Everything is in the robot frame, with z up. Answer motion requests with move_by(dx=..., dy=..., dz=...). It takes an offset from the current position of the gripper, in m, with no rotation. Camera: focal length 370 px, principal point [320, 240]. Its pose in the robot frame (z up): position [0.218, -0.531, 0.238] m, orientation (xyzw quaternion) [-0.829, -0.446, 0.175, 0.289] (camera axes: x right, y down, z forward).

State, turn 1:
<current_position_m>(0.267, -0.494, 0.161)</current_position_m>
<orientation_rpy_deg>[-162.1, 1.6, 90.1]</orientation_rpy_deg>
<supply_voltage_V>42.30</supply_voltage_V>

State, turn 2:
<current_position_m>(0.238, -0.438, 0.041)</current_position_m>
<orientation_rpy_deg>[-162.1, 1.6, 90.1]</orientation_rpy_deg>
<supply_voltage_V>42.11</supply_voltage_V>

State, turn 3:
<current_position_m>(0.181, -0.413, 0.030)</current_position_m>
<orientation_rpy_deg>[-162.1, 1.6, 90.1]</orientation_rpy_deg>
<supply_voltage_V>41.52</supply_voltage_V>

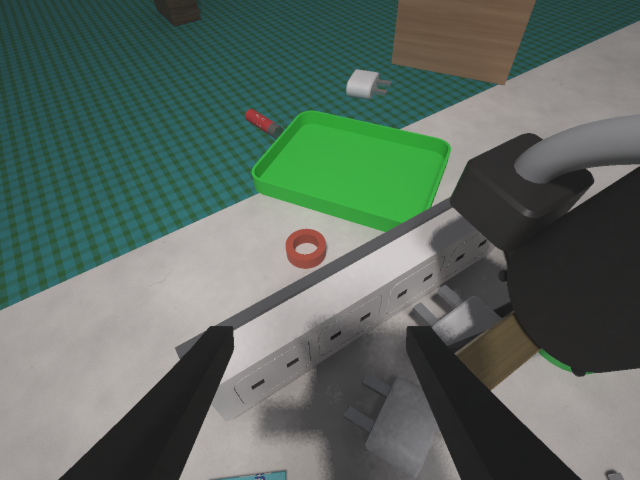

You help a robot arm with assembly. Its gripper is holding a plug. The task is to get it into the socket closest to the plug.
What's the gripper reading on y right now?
-0.413 m
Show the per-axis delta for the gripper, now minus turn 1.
(-0.086, 0.081, -0.131)
